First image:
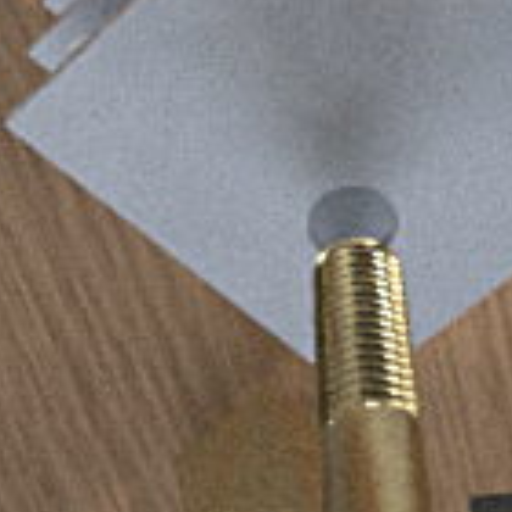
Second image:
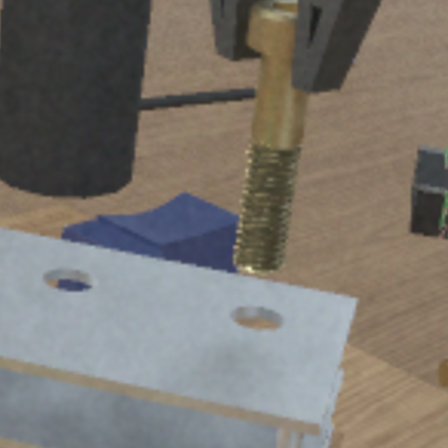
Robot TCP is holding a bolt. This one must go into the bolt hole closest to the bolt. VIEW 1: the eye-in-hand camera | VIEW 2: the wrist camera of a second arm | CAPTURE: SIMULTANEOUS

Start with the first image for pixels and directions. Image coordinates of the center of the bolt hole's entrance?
(352, 224)
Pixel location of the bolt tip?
(356, 273)
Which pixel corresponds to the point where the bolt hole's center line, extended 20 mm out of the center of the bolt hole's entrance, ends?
(362, 337)
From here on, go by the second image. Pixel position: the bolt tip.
(258, 264)
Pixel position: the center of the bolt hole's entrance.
(257, 317)
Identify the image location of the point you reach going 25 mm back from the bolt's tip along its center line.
(275, 141)
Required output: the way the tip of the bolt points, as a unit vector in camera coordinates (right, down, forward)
[-0.08, 0.91, 0.41]
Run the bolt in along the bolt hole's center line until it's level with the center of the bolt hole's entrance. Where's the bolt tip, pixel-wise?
(249, 319)
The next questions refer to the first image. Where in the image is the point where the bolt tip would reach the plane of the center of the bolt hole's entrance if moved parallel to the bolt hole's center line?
(351, 210)
